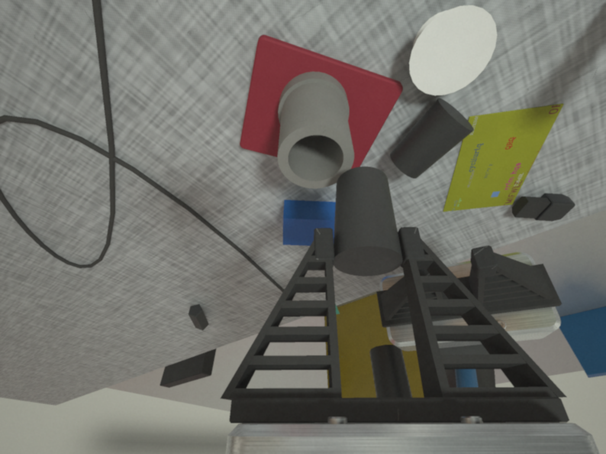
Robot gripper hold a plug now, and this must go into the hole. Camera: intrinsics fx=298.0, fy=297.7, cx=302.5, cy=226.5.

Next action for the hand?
Swing the plug's back end 5 degrees to the right and 8 degrees nearer to the camera, pivoting on its tip. Move the plug 20.1 mm to the left and 11.6 mm nearer to the camera. Then push it straight in.

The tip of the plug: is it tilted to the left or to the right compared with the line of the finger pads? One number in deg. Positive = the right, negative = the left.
3

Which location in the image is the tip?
(361, 184)

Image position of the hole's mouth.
(315, 159)

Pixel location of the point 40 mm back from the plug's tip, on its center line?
(366, 260)

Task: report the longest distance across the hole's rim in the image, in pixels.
55 px

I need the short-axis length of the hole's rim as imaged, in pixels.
46 px

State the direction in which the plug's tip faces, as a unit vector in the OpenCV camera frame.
[0.05, -0.84, 0.54]

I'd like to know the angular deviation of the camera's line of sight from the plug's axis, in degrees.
50 degrees

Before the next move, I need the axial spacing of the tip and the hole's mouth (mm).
9.0 mm

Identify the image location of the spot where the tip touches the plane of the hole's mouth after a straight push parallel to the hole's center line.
(359, 172)

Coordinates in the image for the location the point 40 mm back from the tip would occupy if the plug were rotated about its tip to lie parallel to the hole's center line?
(375, 252)

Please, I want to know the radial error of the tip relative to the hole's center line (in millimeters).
23.2 mm
